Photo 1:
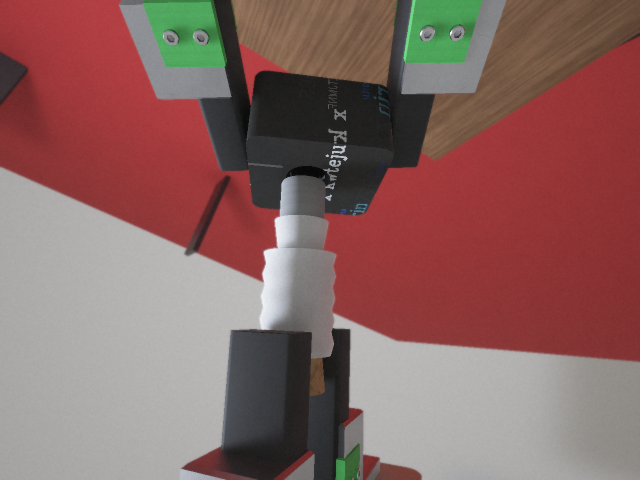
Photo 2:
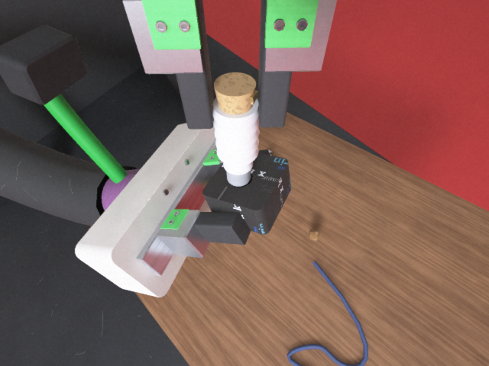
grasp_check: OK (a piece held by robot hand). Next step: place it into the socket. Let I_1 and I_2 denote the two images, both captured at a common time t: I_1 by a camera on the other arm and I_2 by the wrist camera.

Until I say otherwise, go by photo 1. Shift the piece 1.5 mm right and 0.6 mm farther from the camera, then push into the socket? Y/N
No. Swing the piece's tail end 12 degrees closer to the camera, pivoting on its tip. Then make that move, and push it straight in.
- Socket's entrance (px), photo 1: (308, 179)
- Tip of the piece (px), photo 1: (303, 183)
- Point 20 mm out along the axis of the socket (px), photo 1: (306, 228)
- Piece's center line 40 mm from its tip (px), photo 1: (298, 296)
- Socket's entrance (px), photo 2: (241, 178)
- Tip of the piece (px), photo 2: (238, 177)
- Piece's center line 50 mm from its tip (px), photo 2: (236, 117)
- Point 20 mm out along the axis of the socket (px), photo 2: (234, 156)
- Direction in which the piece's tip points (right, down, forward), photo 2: [-0.01, 0.61, 0.80]
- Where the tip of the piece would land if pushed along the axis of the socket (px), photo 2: (239, 180)
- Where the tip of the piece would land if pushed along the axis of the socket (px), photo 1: (304, 177)

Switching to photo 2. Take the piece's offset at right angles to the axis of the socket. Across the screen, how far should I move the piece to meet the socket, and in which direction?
1.4 mm to the right

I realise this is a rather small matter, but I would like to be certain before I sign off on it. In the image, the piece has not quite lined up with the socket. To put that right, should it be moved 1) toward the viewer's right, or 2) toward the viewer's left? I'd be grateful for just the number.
1
